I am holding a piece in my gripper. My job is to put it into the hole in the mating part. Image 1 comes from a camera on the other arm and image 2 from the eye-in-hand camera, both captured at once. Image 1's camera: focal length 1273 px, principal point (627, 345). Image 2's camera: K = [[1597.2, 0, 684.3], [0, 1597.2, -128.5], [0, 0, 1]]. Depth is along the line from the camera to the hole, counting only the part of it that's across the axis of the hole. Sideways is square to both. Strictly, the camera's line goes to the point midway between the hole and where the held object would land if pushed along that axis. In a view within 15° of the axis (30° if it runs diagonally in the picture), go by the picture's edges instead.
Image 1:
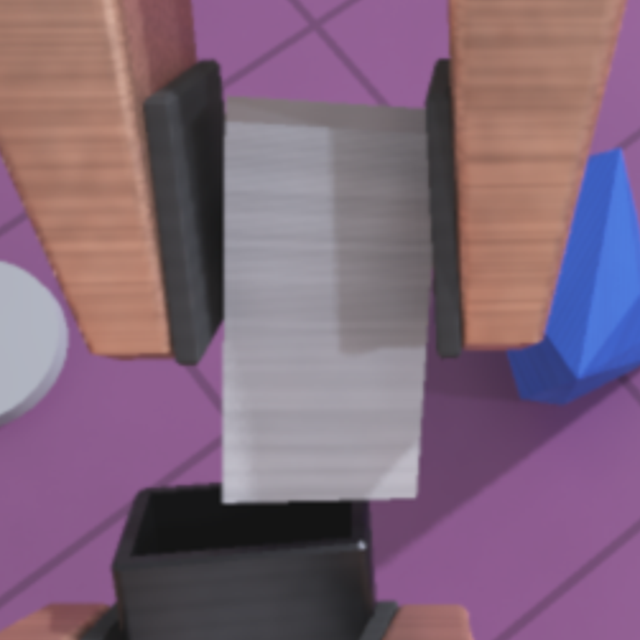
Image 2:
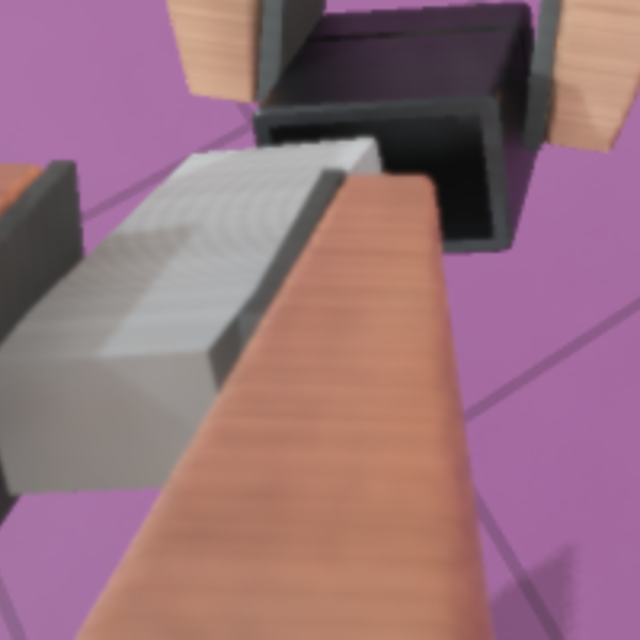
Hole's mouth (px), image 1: (247, 514)
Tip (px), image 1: (318, 474)
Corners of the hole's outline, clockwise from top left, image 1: (150, 492), (351, 477), (351, 537), (129, 557)
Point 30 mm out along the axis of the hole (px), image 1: (209, 172)
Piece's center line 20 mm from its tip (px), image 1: (326, 250)
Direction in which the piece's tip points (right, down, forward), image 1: [-0.12, 0.93, 0.36]
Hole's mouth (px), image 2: (382, 183)
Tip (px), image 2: (294, 199)
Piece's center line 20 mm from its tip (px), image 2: (184, 330)
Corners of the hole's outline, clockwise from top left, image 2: (268, 126), (480, 113), (495, 238), (287, 250)
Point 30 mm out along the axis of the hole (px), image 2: (282, 395)
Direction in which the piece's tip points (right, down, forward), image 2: [0.14, -0.25, 0.96]
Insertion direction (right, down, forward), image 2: [0.03, -0.27, 0.96]
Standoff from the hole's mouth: 3.7 mm
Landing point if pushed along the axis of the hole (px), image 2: (306, 178)
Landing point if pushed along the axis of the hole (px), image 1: (321, 512)
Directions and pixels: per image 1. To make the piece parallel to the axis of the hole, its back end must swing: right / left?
Left
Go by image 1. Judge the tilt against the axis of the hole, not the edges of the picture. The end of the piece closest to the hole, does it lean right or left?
It leans left.
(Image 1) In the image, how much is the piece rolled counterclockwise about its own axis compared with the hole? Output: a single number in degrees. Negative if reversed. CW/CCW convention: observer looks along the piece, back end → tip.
4
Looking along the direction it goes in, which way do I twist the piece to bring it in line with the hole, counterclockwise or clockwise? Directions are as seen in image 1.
Twist it 4° clockwise.
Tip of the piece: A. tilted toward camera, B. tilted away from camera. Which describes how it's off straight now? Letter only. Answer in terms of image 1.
B
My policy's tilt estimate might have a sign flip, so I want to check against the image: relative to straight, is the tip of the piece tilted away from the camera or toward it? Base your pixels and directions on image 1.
The tip is tilted away from the camera.
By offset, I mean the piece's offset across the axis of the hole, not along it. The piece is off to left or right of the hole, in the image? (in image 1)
Right
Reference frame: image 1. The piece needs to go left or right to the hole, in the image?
Left
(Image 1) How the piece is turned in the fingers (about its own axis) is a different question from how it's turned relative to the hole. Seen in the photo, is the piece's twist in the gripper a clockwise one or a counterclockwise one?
It's a counterclockwise twist.
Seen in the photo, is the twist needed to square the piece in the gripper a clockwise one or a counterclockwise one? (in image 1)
It's a clockwise twist.
